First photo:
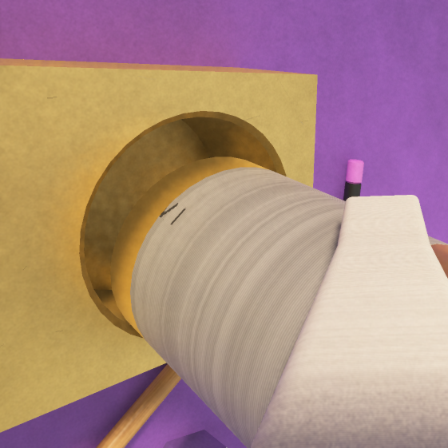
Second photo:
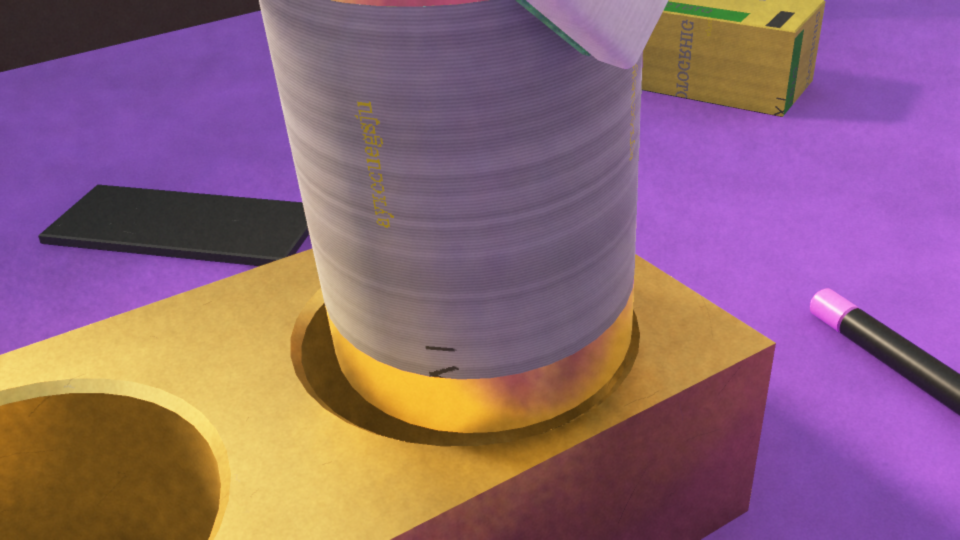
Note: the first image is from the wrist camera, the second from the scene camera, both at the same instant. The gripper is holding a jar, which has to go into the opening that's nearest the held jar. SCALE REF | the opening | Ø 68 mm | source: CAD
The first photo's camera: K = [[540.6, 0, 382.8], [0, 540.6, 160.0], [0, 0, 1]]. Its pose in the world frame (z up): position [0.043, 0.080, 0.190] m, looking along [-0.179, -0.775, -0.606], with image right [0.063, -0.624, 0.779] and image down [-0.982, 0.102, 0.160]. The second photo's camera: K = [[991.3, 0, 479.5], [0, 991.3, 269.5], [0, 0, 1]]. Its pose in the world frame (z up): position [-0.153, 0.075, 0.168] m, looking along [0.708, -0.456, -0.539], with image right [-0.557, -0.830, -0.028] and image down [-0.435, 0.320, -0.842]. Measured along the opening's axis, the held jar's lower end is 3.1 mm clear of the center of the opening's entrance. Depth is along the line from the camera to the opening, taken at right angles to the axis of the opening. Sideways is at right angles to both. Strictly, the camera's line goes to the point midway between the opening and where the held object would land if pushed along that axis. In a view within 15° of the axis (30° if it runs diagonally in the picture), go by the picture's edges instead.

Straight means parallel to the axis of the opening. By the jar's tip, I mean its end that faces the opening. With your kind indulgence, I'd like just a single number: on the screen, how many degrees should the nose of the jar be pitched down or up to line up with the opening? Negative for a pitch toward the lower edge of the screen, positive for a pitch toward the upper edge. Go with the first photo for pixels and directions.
-6°
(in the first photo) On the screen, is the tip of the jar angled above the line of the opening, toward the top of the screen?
Yes
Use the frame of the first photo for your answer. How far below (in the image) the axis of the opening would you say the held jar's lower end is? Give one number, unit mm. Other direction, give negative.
5.3
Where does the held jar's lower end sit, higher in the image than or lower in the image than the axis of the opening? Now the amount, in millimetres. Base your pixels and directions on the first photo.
Lower, 5.3 mm
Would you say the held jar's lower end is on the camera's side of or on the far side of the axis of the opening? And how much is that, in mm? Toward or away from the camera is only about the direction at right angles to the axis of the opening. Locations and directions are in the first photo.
Far side, 3.6 mm
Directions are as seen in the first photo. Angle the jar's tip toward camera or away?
toward
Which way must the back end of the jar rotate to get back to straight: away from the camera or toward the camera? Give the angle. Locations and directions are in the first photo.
Away from the camera, 3°
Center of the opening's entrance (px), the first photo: x=201, y=226
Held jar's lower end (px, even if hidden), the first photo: x=208, y=248
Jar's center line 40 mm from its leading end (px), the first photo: x=285, y=299
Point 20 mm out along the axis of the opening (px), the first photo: x=241, y=242
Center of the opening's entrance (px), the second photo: x=464, y=327
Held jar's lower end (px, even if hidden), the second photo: x=483, y=329
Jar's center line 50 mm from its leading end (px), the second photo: x=463, y=110
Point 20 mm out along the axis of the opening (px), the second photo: x=461, y=244
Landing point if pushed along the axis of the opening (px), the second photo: x=483, y=341
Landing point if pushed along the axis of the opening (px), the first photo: x=202, y=245
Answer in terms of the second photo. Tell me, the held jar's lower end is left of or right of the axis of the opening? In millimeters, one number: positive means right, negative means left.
3.7
